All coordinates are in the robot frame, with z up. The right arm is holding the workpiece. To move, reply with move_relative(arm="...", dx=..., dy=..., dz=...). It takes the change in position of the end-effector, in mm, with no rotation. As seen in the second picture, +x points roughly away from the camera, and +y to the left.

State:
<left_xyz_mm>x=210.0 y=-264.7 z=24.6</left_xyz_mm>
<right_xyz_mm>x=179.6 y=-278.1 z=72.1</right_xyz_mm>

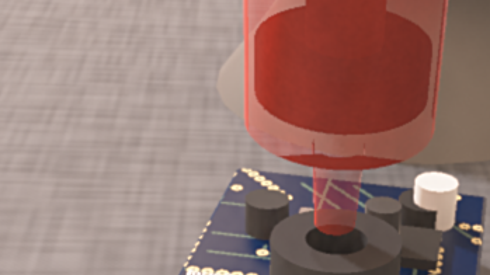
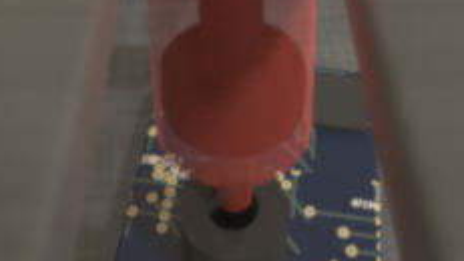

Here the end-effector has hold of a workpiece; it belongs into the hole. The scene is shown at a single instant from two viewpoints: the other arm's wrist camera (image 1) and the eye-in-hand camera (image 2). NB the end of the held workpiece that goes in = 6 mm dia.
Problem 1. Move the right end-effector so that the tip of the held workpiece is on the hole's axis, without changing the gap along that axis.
move_relative(arm="right", dx=0.0, dy=0.3, dz=0.0)
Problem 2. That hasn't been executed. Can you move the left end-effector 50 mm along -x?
move_relative(arm="left", dx=-50.0, dy=0.0, dz=0.0)
